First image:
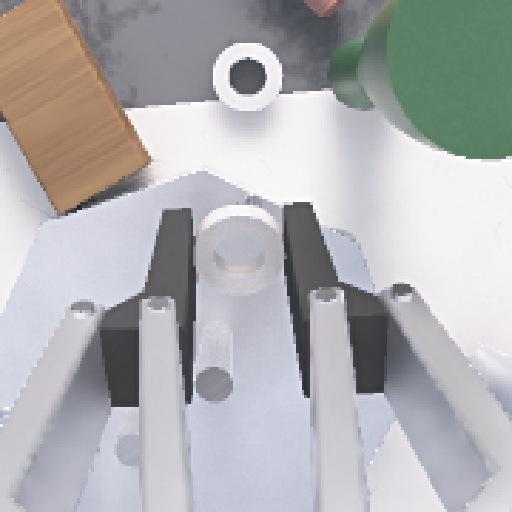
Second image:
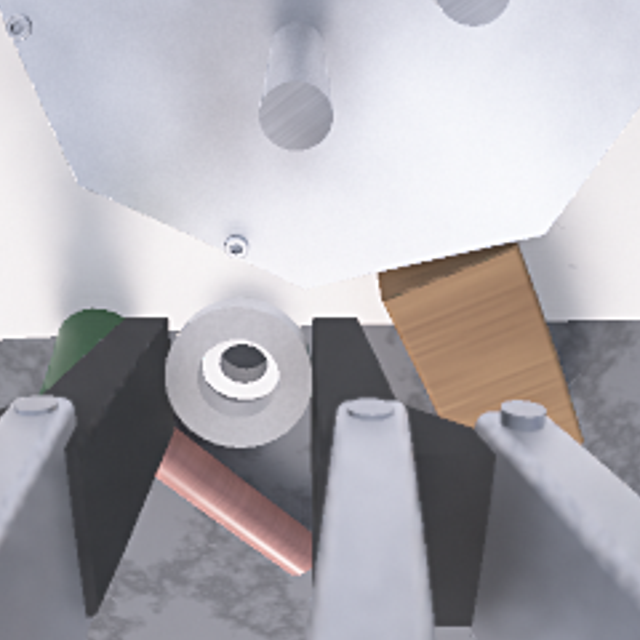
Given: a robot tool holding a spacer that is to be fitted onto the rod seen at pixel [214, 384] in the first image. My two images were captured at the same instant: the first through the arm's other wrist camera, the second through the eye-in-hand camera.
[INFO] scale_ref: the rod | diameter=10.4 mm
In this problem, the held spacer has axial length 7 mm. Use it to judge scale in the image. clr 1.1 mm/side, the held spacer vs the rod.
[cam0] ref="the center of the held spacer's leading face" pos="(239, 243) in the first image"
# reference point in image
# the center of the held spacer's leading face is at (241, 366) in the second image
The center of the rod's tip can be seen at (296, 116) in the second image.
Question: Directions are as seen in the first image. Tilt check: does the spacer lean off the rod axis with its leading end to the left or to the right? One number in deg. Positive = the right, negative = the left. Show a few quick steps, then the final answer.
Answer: Leading end at (239, 243)
10 mm back along its center line: (240, 262)
If it were straight, that would be at (239, 250)
The difference has a component of 1.0 px to the right
At about 4.1 px/mm, that's 1.0 / 4.1 = 0.2 mm
Its rear end leans asin(0.2 / 10) = 1° that way, so its leading end points to the left
Answer: -1

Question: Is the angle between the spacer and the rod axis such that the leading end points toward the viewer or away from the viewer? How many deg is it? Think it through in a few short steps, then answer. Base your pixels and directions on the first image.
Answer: If it were straight, the spacer would be seen about 10° from end-on
It's seen about 29° from end-on
Its rear end leans 29 - 10 = 19° away from the viewer, so its leading end points toward the viewer
Answer: 19° toward

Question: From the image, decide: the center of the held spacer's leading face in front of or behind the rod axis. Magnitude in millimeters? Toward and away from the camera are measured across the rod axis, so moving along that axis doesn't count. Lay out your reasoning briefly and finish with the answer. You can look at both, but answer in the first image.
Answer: The first image: leading end at (239, 243), rod at (214, 384)
The second image: leading end at (241, 366), rod at (296, 116)
Let g be the gap along the axis, d the offset away from the first image's camera, and s the offset to the right in the first image
s ≈ 5.8 mm
In the first image it looks -36.4 mm out along the axis: 0.34 g + 0.94 d - 0.03 s = -36.4
In the second image it looks 39.7 mm out along the axis: 0.3 g - 0.95 d - 0.04 s = 39.7
Solving: g = 5.2 mm, d = -40.4 mm
Answer: 40.4 mm in front

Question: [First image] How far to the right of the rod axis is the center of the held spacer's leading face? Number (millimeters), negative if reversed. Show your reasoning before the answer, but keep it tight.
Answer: Leading end at (239, 243), rod at (214, 384)
Gap along the axis ≈ 4.9 mm
Pushed straight on, it lands at (239, 240)
Its miss has a component of 21.8 px to the right
Scale that way ≈ 3.77 px/mm
Offset = 21.8 / 3.77 = 5.8 mm
Answer: 5.8

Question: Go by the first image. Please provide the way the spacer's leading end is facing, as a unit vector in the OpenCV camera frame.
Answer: [-0.06, -0.34, 0.94]

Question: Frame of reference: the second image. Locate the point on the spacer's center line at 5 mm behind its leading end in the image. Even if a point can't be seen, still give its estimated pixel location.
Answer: (239, 376)

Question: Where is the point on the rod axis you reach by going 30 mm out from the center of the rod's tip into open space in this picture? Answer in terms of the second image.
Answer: (293, 200)

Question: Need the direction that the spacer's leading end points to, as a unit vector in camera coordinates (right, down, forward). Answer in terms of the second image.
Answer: [0.07, -0.35, 0.94]

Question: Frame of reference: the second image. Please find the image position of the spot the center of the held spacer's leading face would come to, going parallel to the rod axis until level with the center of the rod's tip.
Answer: (243, 349)

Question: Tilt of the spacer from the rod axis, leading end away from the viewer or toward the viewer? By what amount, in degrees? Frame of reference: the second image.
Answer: 18° away

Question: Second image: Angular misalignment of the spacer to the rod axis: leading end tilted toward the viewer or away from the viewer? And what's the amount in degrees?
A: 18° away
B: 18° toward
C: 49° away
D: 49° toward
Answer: A

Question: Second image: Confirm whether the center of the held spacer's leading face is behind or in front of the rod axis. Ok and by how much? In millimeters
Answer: 40.5 mm behind
